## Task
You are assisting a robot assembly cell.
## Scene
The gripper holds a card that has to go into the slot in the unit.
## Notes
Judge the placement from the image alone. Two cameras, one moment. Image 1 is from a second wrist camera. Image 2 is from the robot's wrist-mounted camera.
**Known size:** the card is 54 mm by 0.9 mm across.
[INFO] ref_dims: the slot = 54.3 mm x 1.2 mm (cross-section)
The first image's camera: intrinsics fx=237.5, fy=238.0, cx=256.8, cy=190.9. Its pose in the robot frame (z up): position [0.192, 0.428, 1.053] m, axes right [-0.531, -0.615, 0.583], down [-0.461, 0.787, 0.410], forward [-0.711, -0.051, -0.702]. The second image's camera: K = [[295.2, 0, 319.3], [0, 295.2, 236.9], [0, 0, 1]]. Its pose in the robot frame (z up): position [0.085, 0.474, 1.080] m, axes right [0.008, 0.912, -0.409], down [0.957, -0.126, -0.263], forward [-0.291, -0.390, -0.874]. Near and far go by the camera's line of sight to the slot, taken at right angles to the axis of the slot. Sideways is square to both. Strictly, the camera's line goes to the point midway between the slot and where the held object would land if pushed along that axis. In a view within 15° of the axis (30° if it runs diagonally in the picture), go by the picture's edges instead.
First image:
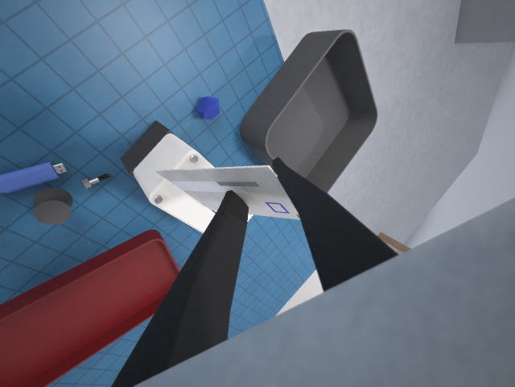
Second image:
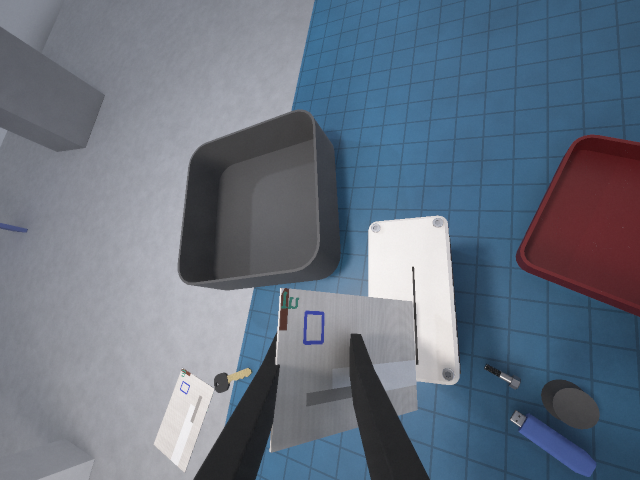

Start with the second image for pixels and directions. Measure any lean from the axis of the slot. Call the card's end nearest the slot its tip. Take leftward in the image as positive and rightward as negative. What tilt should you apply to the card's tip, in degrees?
26°

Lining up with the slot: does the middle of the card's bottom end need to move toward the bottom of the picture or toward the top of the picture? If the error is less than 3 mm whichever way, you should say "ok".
up

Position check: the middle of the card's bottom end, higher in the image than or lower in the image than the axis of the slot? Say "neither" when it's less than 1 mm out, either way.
lower

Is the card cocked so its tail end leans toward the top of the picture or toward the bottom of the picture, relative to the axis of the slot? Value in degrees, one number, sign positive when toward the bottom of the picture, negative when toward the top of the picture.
0
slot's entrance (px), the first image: (201, 202)
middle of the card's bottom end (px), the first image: (186, 192)
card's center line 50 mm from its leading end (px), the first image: (239, 195)
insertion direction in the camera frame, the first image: [-0.58, -0.41, 0.70]
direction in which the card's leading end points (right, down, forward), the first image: [-0.80, -0.03, 0.60]
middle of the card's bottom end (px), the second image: (414, 353)
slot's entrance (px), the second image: (415, 313)
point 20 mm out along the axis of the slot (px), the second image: (410, 312)
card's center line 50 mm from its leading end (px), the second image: (347, 358)
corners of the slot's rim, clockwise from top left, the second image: (412, 268), (414, 268), (418, 362), (416, 362)
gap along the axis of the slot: 6.5 mm
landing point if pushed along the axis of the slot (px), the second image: (415, 352)
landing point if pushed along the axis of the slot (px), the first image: (182, 188)

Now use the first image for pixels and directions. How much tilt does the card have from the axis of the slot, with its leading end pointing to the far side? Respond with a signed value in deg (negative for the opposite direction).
6

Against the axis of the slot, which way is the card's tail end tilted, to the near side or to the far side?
near side
